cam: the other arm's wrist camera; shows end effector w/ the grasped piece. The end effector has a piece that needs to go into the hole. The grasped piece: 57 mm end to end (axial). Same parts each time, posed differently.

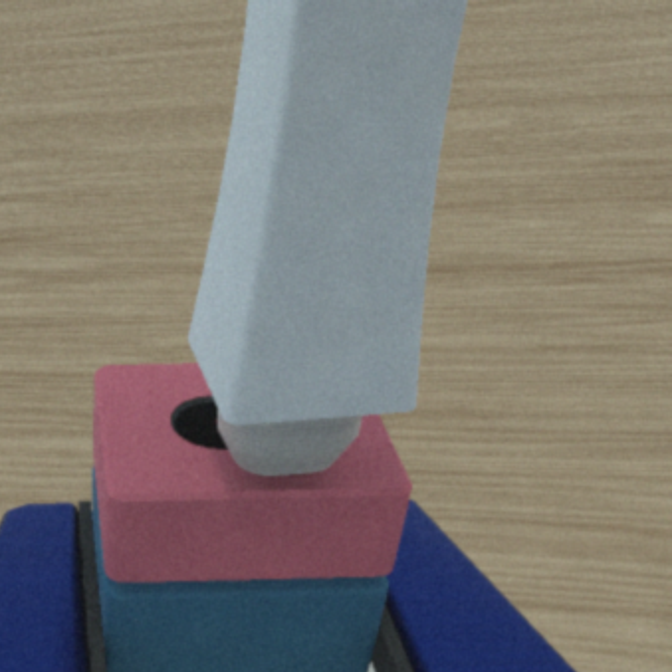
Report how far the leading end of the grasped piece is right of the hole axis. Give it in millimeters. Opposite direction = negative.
3.4

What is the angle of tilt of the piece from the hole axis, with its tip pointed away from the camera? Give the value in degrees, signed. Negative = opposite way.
0

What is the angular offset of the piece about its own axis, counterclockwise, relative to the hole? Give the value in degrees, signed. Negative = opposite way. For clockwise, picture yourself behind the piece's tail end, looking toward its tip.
6

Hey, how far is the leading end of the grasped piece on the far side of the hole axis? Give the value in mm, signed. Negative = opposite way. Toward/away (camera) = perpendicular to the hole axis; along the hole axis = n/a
-5.3
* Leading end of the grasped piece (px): (283, 454)
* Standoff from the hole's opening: 1.1 mm

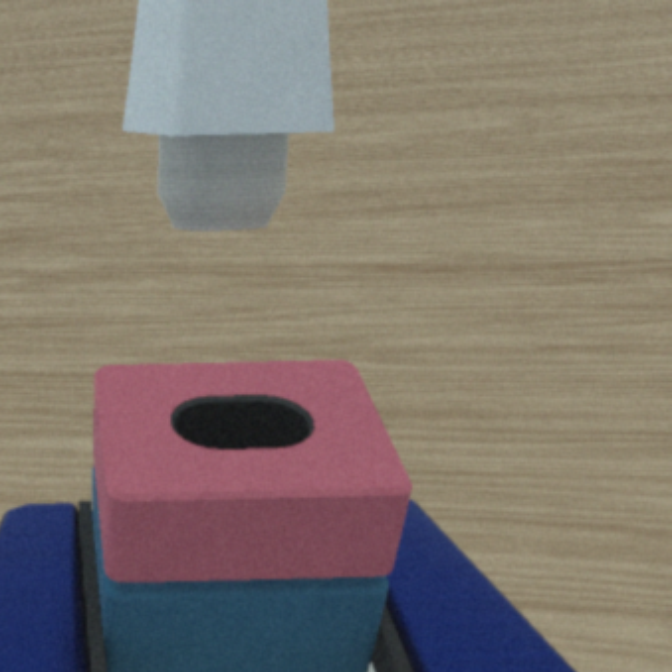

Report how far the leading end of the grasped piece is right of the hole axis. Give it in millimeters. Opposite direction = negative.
-3.2

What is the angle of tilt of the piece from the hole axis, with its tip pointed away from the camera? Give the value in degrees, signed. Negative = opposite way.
-17

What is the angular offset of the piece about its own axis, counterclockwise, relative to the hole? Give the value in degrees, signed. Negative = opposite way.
14

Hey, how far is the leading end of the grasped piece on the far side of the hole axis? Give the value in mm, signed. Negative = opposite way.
10.0
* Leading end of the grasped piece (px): (220, 226)
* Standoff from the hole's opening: 11.8 mm

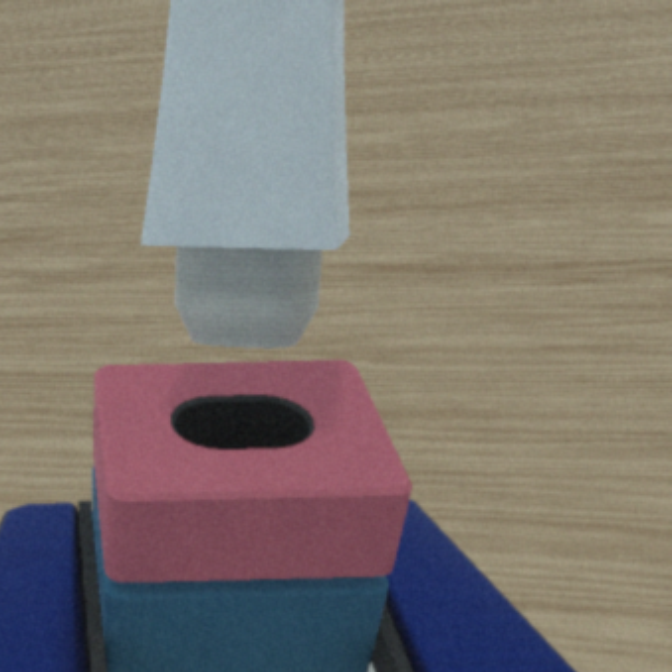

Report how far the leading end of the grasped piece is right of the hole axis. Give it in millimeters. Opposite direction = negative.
-0.5

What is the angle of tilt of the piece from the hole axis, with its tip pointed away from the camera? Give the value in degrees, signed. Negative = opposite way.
-20

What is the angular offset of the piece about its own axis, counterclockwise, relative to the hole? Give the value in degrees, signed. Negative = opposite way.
-20

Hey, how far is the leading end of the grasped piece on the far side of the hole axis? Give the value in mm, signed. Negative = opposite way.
-1.9
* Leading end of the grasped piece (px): (243, 341)
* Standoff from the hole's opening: 8.3 mm

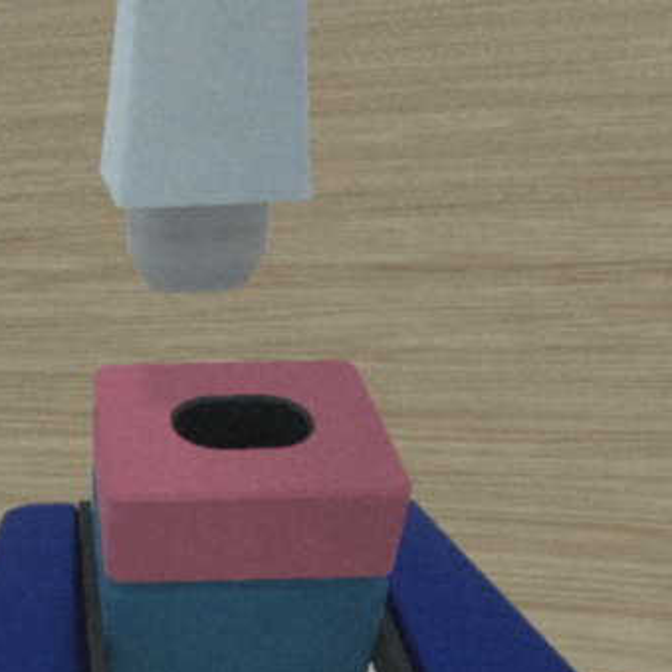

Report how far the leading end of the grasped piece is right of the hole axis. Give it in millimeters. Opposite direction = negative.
-4.5

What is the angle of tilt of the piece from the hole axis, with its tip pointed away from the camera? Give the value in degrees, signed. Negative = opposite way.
-9

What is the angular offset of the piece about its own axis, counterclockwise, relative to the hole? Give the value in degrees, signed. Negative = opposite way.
3

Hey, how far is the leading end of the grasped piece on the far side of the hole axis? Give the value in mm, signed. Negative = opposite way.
1.2
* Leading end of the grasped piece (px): (195, 282)
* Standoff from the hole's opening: 11.2 mm

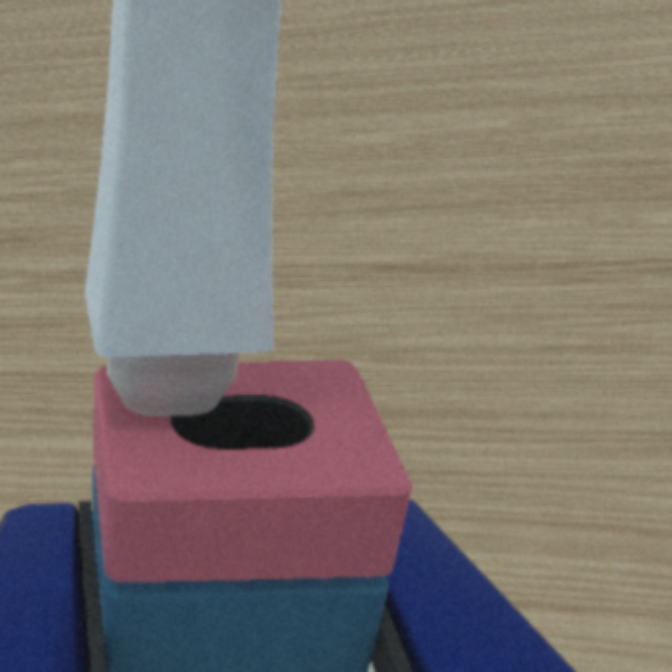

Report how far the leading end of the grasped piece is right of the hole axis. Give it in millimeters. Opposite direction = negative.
-5.8

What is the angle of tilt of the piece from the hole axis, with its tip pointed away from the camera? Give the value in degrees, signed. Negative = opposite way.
-3

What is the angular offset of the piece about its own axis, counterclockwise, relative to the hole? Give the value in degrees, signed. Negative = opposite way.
1

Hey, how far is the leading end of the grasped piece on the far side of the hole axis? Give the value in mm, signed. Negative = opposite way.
1.8
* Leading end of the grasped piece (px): (170, 400)
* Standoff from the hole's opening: 0.3 mm
